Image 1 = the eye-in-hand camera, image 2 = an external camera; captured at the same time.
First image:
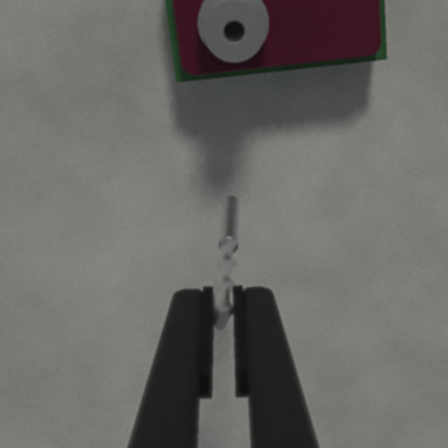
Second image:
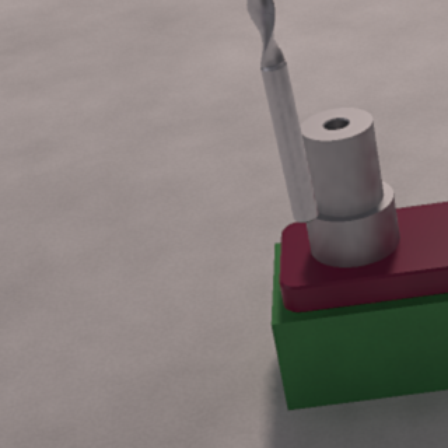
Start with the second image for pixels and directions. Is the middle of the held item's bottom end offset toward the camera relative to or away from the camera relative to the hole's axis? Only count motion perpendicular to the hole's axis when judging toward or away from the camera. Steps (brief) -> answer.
Leading end at (306,217), hole at (336,123)
Gap along the axis ≈ 3.0 mm
Pushed straight in, it lands at (309,232)
Its miss has a component of 102.4 px toward the camera
Scale that way ≈ 2.41 px/mm
Offset = 102.4 / 2.41 = 42.5 mm
So: toward
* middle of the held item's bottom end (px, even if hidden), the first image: (231,203)
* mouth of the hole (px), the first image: (234,31)
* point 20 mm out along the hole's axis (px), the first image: (235,43)
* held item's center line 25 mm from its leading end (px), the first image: (228,239)
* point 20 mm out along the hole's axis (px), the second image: (321,31)
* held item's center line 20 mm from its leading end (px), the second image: (283,113)
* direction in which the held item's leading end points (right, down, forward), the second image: [0.18, 0.89, 0.43]
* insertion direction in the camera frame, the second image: [0.14, 0.89, 0.43]
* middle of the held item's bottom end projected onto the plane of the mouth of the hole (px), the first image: (231,199)
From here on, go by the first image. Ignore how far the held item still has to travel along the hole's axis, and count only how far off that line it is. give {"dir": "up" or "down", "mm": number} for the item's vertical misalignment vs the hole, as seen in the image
{"dir": "down", "mm": 43.3}
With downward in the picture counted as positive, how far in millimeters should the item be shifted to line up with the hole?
-43.3 mm
